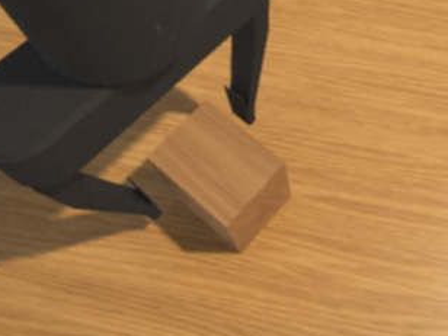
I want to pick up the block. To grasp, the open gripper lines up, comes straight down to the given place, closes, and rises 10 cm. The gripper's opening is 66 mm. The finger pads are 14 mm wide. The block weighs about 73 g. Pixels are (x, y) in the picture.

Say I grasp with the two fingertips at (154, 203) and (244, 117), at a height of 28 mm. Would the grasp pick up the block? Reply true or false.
true
